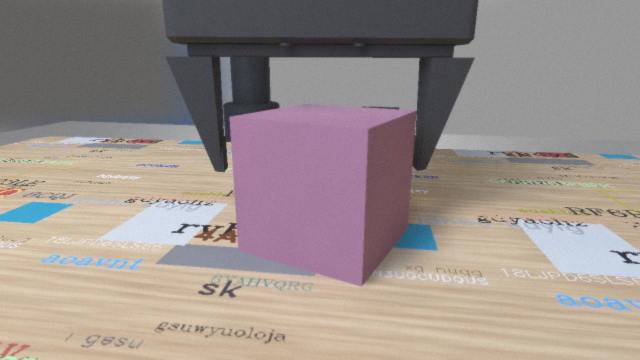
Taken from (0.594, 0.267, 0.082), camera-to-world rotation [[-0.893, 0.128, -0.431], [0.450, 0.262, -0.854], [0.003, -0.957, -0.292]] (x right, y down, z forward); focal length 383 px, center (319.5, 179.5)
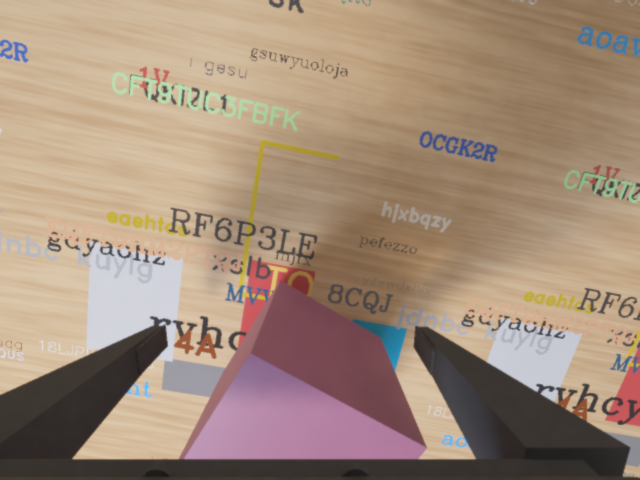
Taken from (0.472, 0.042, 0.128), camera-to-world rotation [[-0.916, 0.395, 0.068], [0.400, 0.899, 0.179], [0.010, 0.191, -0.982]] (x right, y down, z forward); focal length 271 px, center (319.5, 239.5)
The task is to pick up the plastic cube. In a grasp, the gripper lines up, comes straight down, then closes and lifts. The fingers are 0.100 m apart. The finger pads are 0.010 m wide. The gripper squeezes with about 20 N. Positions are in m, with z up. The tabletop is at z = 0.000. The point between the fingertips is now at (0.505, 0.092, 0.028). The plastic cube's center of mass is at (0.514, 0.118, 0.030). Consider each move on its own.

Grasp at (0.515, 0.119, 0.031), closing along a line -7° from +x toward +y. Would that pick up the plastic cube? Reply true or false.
true

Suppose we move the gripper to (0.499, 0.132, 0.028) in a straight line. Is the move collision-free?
No.

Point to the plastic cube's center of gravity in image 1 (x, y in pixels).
(328, 179)

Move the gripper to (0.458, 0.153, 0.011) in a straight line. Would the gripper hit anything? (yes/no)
yes

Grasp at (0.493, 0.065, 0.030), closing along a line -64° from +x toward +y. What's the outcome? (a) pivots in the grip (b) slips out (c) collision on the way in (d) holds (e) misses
c

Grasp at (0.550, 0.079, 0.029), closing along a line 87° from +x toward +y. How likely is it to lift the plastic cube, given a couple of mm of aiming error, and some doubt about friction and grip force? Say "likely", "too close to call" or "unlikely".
unlikely
